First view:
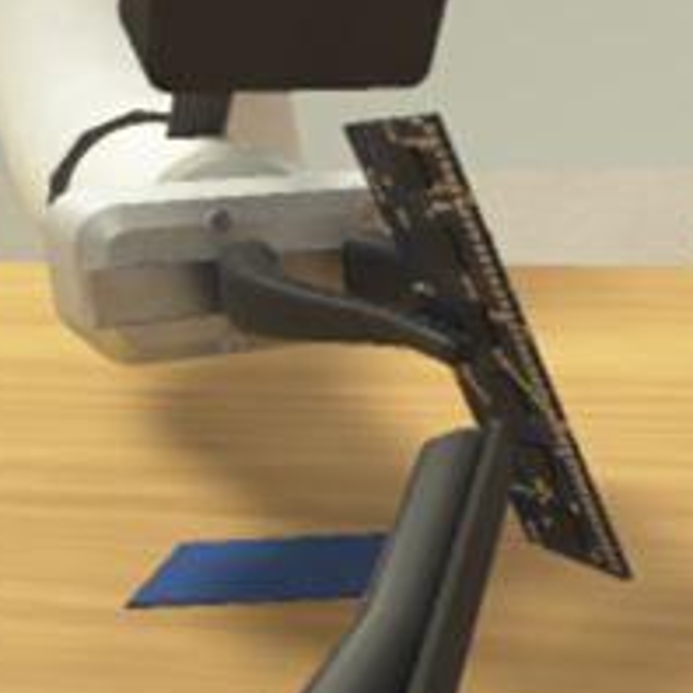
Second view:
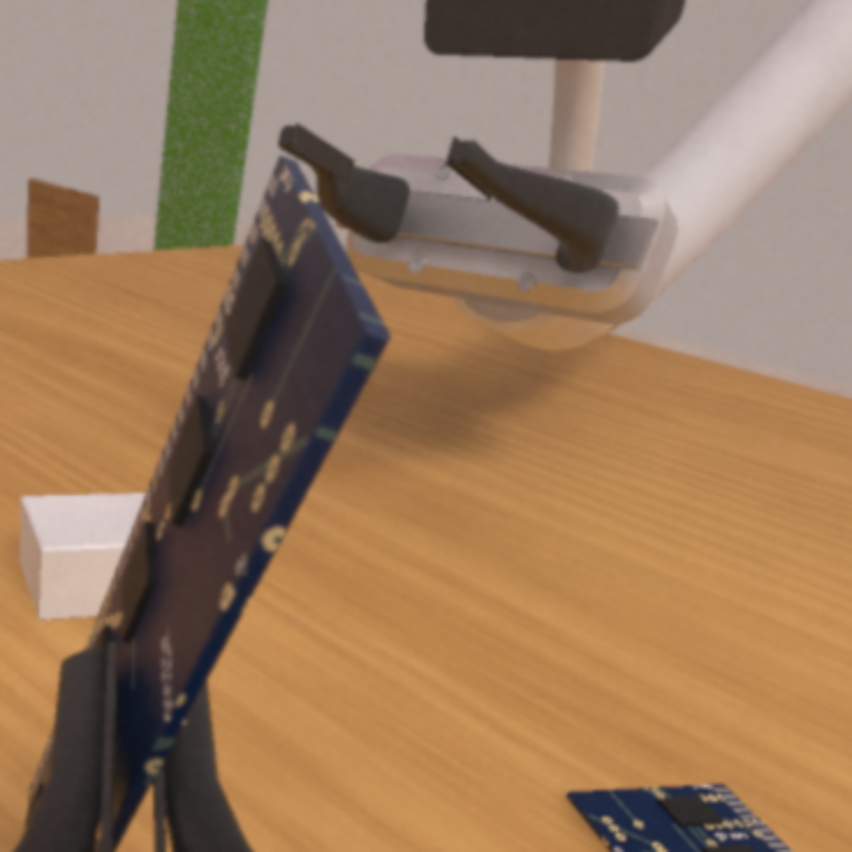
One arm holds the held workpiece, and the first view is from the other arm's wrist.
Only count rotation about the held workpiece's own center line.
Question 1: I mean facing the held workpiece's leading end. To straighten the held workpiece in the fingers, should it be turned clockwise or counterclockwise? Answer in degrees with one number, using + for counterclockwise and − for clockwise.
-19
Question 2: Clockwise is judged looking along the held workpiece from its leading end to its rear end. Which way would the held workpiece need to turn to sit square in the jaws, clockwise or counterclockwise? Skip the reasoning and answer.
clockwise
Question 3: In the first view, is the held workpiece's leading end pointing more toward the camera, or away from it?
toward
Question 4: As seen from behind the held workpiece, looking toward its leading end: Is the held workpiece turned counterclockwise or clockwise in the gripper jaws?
clockwise
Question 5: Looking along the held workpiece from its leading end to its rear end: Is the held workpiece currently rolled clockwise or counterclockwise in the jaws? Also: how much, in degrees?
counterclockwise, 19°
